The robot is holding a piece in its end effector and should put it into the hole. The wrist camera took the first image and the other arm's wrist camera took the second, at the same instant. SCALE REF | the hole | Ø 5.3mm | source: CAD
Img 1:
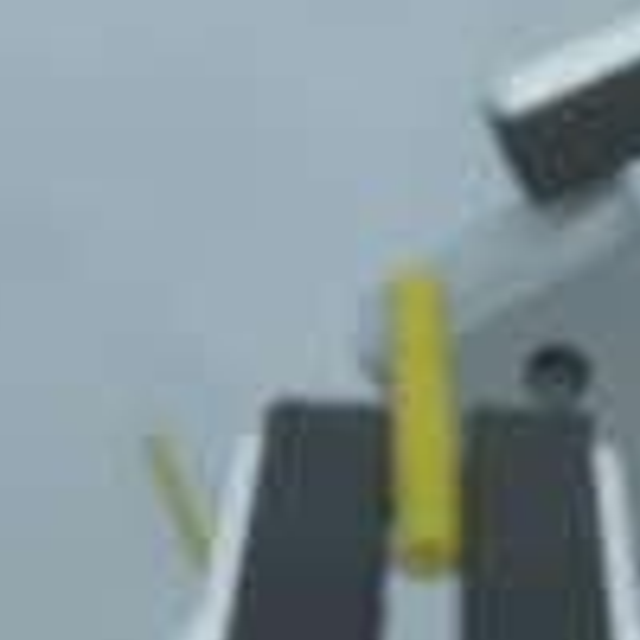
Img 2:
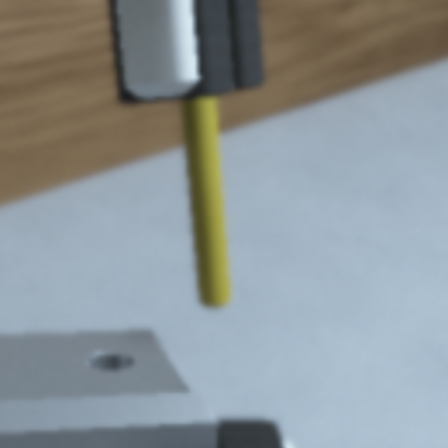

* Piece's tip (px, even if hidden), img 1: [414, 290]
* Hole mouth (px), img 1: [557, 377]
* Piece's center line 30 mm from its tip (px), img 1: [426, 518]
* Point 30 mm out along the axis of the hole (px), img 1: [587, 556]
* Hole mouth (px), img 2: [109, 361]
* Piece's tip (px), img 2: [215, 304]
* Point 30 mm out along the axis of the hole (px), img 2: [117, 99]
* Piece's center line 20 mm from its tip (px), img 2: [201, 140]
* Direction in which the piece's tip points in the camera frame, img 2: [0.11, 0.96, 0.24]
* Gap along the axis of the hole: 5.1 mm
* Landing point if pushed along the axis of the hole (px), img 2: [213, 343]
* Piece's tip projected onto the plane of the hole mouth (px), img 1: [415, 268]
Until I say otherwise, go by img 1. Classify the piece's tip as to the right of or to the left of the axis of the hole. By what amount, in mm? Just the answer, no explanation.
Left, 10.5 mm
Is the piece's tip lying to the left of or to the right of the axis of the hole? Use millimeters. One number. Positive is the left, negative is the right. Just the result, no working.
10.5
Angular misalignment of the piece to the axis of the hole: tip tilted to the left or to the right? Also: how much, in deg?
Left, 1°
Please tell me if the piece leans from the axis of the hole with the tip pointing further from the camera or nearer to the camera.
Nearer
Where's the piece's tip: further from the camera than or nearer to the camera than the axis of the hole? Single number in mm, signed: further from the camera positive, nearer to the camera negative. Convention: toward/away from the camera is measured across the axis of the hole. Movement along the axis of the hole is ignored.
-9.9
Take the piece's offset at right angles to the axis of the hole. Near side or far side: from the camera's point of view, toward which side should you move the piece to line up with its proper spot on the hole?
Far side
